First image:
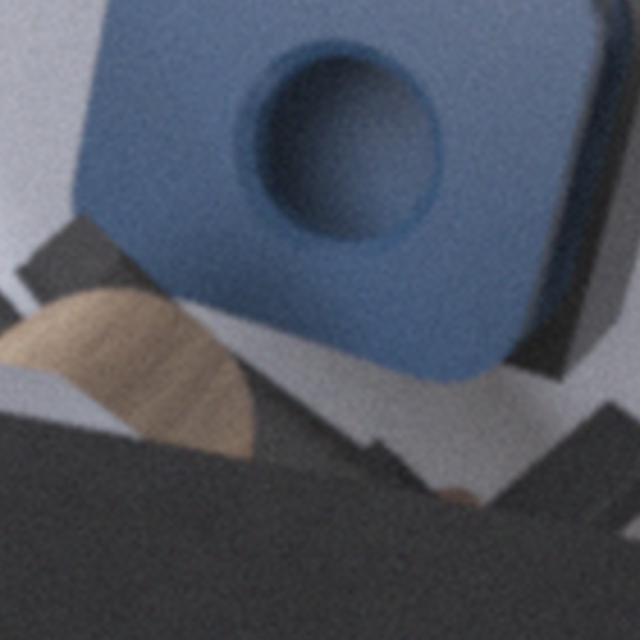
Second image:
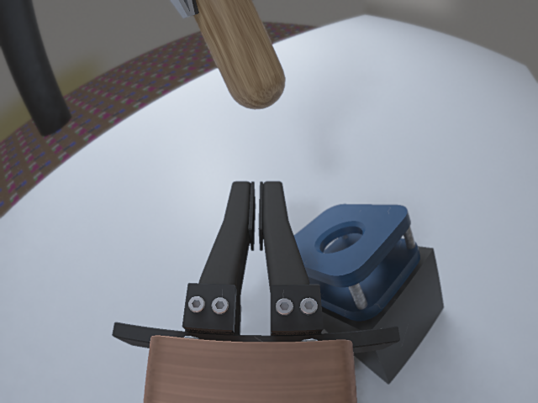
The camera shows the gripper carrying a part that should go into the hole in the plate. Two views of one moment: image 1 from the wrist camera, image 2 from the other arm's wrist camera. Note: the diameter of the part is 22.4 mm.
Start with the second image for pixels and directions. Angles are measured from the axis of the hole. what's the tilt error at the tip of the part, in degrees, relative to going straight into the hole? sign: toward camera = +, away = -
-8°

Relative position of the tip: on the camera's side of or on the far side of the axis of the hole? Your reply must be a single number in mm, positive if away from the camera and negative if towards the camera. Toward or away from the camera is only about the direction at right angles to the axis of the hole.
-15

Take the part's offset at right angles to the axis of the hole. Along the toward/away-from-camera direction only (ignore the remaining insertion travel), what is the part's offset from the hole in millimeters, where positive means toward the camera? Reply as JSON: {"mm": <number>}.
{"mm": 15}

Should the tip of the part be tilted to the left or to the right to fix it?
The tip should be tilted to the right.

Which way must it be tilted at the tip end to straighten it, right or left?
right
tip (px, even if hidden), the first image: (150, 390)
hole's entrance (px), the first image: (336, 150)
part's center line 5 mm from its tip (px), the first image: (134, 407)
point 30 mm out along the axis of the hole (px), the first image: (245, 177)
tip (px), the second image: (267, 106)
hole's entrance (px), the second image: (339, 236)
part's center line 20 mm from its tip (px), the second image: (246, 60)
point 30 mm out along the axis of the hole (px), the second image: (315, 183)
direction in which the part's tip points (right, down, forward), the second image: [0.39, 0.83, 0.40]
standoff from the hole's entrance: 70 mm
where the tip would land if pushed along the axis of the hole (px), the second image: (338, 253)
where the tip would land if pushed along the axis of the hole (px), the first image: (391, 262)
